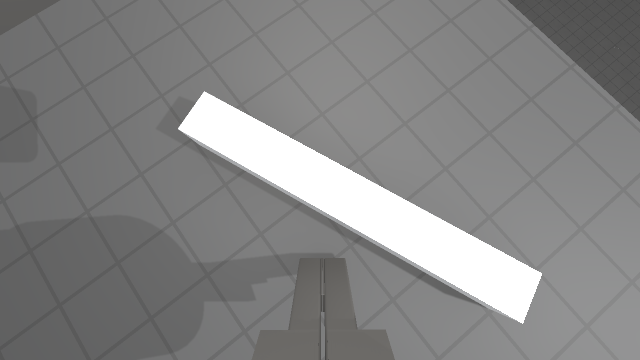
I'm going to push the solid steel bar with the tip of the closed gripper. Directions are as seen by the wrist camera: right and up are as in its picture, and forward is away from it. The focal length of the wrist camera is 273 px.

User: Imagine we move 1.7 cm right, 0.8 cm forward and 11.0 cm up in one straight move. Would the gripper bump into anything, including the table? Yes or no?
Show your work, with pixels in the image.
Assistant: Path of the gripper's tip: (322, 264) to (347, 95)
Height above the table: 0.6 cm to 2.0 cm
After 1.9 cm, a finger hits the solid steel bar at (348, 227).
Answer: Yes
